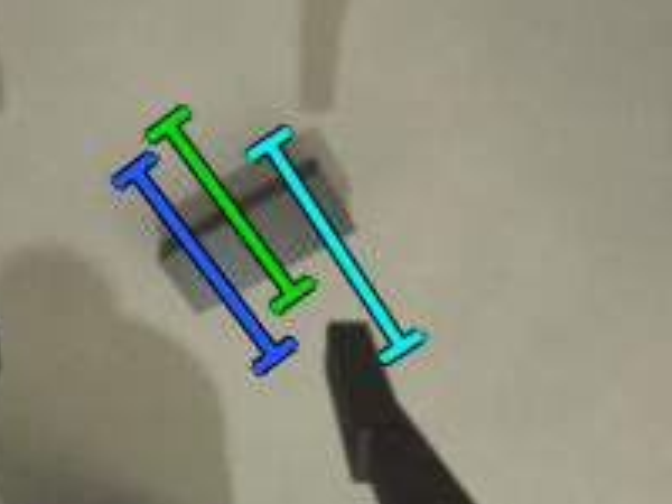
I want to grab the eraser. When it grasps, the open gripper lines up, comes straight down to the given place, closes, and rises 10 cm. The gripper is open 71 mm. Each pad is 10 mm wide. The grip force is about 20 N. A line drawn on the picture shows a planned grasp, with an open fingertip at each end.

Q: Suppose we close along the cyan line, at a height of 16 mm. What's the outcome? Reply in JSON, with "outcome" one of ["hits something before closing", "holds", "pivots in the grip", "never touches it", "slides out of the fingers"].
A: {"outcome": "never touches it"}
